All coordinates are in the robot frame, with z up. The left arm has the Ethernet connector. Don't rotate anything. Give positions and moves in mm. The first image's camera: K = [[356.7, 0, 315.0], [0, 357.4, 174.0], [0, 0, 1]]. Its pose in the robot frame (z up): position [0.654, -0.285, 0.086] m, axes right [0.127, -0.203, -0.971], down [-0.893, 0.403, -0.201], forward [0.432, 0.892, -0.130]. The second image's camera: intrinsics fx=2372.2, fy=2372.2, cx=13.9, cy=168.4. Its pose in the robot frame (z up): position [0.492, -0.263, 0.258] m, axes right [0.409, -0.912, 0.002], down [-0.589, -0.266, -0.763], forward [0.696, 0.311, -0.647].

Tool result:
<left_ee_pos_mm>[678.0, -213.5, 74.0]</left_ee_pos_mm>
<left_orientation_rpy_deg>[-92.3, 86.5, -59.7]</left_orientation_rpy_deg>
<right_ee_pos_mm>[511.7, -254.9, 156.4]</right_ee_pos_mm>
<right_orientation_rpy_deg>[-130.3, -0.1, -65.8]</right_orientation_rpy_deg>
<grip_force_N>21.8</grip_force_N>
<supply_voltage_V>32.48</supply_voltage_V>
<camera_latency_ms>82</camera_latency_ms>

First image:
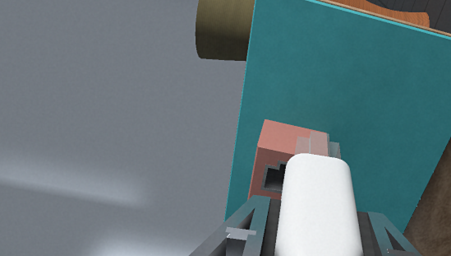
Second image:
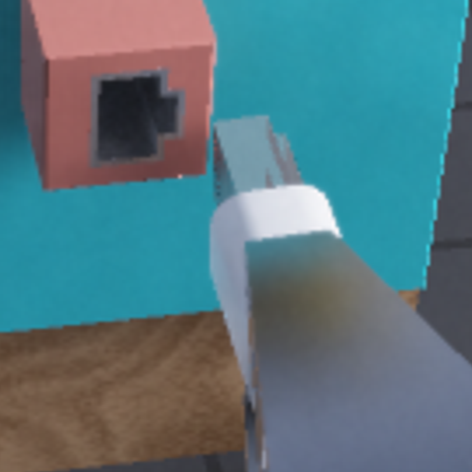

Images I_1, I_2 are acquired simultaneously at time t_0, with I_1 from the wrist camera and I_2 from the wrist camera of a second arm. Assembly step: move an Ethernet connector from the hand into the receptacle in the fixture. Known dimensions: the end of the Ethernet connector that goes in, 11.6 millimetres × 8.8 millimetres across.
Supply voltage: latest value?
32.48 V
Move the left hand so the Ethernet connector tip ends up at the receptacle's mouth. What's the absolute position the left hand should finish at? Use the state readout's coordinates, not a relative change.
[671.9, -201.3, 79.9]
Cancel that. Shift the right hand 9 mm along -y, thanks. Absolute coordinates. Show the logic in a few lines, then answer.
Now at [511.7, -254.9, 156.4]
Move by [0.0, -9.0, 0.0]
x: 511.7 + 0.0 = 511.7
y: -254.9 - 9.0 = -263.9
z: 156.4 + 0.0 = 156.4
Answer: [511.7, -263.9, 156.4]
